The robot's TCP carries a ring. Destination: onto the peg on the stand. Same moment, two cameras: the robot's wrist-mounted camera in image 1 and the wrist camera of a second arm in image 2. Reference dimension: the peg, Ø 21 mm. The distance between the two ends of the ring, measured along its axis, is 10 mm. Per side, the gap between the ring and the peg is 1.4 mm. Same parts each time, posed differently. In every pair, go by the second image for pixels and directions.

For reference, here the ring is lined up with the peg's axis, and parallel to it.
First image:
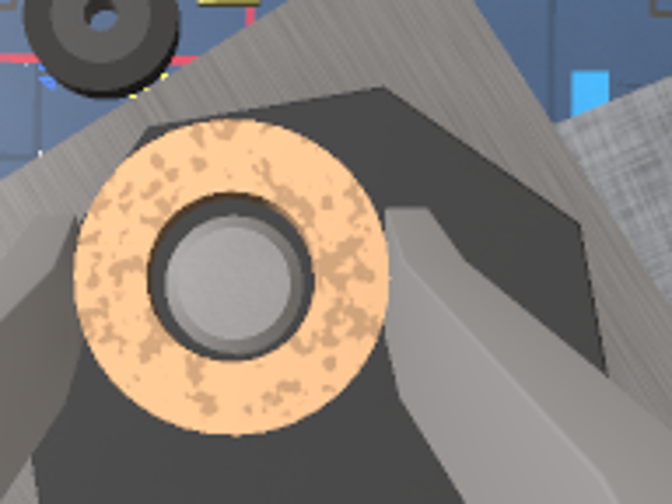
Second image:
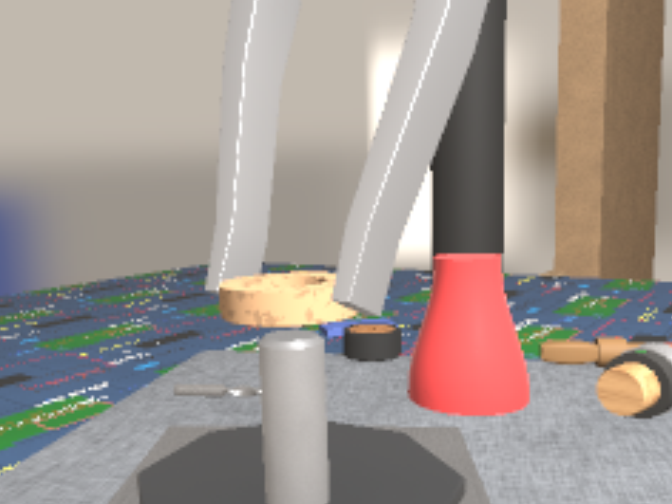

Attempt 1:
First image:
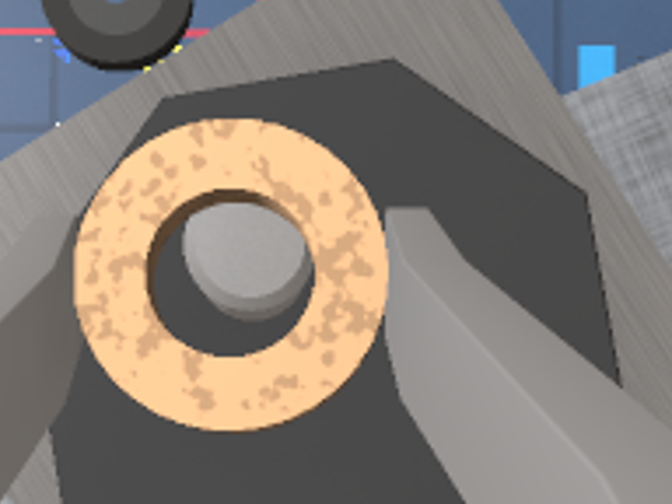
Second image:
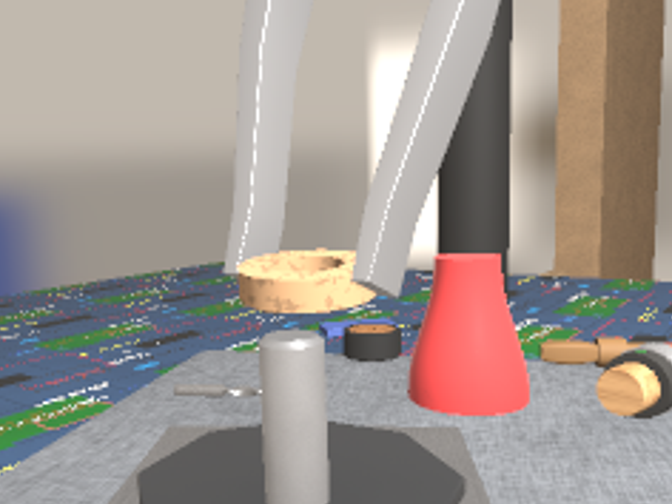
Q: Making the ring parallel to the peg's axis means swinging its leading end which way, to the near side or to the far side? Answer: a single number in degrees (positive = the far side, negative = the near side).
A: -6
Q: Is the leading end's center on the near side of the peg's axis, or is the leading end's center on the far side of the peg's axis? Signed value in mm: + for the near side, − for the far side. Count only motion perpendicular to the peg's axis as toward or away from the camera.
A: -4.1
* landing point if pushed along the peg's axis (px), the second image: (309, 331)

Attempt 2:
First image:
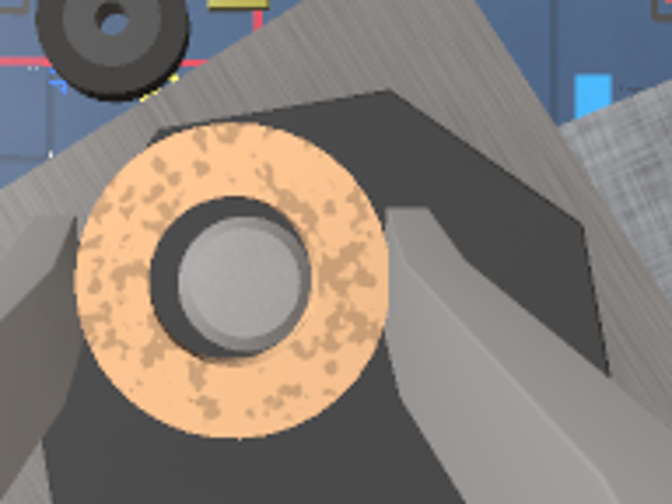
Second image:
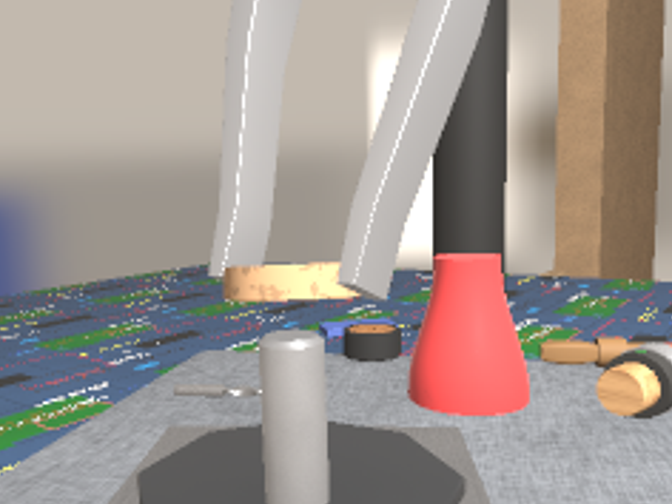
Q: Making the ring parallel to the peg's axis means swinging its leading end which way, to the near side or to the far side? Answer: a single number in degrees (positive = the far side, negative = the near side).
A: 7
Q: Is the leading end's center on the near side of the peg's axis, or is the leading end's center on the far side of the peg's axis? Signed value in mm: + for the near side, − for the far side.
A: 1.2
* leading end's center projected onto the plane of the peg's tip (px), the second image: (295, 335)

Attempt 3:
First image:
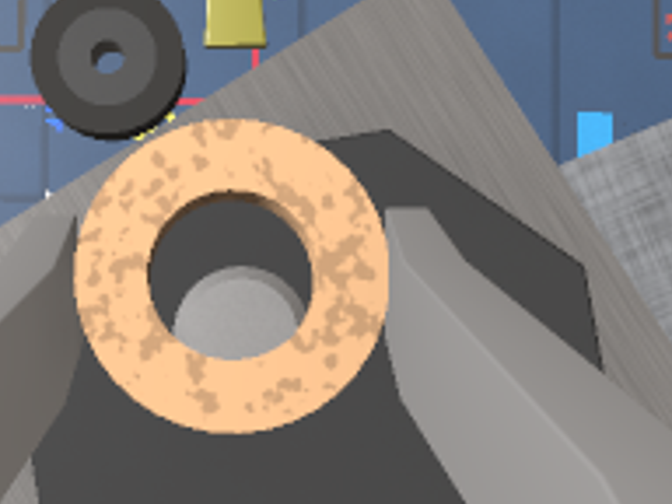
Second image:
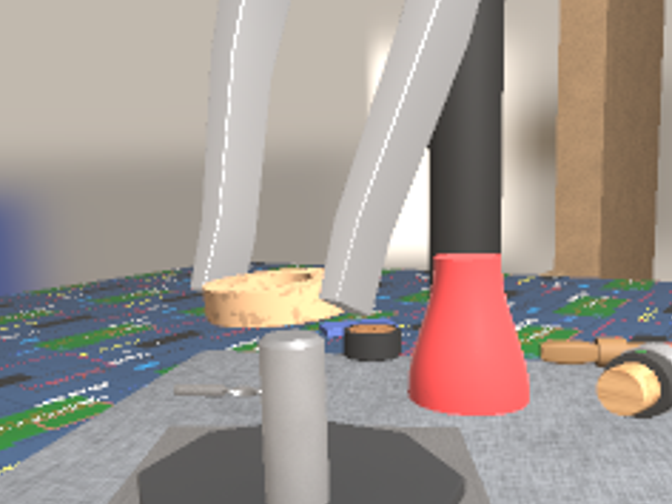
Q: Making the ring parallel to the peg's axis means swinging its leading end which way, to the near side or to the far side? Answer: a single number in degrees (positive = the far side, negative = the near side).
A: 0
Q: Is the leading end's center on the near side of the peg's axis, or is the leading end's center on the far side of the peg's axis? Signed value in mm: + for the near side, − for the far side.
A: 6.6
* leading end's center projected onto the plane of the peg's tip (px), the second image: (279, 340)
